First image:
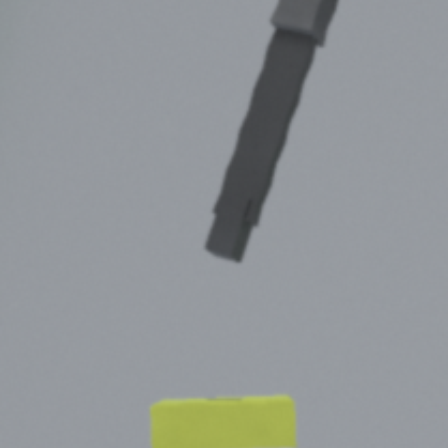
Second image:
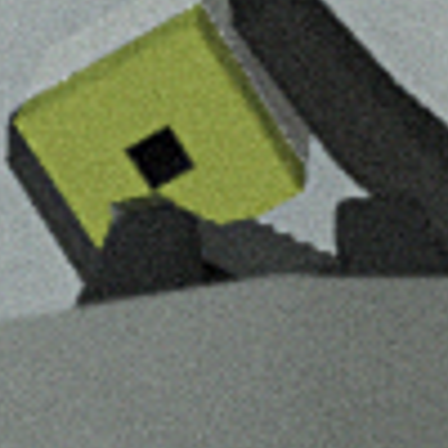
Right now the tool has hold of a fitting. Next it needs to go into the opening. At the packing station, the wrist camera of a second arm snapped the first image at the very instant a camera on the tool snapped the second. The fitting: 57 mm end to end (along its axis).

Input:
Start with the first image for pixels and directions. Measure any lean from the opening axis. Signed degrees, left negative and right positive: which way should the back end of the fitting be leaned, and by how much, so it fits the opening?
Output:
-20°
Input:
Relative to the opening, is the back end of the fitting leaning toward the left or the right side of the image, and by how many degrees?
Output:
Toward the right side, 20 degrees
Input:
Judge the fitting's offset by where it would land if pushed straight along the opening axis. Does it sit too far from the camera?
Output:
Yes.
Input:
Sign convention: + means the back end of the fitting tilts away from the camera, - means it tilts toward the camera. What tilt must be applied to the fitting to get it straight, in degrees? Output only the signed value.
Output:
-3
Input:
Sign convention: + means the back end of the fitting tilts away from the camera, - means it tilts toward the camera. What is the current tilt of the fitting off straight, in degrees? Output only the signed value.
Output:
+3
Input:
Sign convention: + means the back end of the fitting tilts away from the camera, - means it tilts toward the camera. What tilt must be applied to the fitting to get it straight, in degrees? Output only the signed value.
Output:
-3
